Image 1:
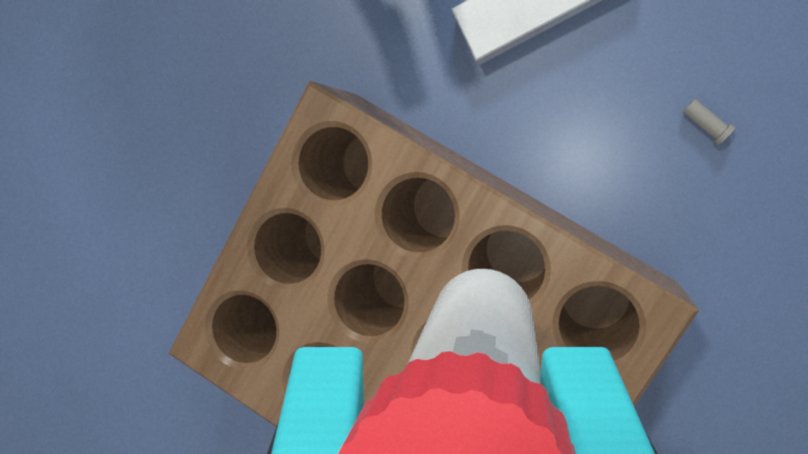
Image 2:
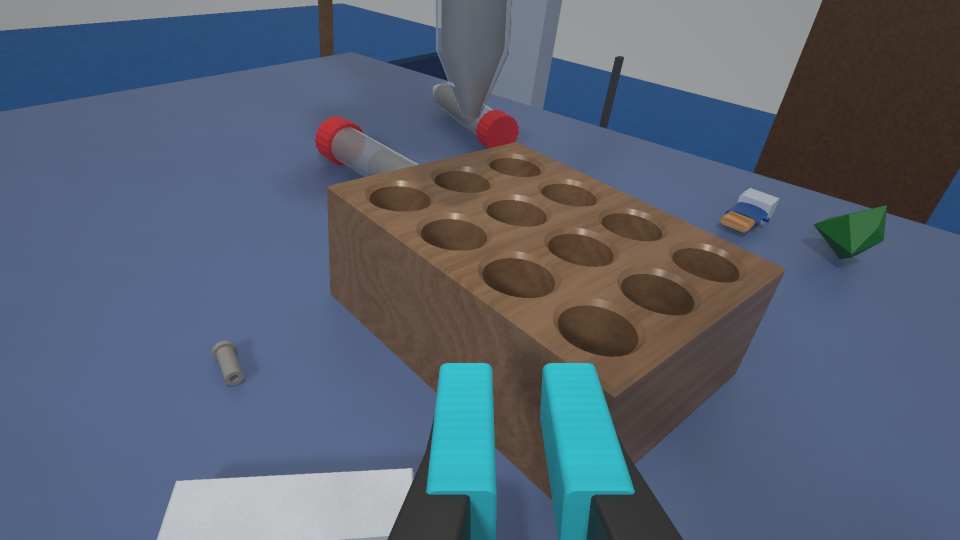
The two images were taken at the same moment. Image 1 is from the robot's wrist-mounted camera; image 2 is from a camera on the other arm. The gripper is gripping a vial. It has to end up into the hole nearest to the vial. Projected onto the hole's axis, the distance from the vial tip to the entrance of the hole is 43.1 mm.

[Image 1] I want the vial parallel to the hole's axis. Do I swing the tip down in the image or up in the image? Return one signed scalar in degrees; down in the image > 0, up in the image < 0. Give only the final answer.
1
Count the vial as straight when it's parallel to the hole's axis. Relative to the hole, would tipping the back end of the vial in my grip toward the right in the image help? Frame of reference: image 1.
No
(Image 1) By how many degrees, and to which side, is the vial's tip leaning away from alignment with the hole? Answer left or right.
5 degrees, left
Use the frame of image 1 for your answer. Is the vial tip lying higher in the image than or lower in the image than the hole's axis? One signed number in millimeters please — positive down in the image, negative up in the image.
1.7
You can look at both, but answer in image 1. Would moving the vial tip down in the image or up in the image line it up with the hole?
up
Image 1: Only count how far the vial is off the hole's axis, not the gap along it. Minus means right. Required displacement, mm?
-1.1 mm
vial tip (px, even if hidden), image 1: (485, 298)
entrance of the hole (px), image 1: (505, 269)
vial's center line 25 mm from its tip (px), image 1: (482, 321)
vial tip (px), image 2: (471, 116)
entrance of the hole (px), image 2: (454, 230)
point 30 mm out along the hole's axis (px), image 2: (462, 154)
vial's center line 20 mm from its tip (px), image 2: (472, 53)
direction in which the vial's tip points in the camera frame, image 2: [-0.03, 0.87, 0.50]
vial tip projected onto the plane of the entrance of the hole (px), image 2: (459, 229)
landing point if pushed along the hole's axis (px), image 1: (502, 274)
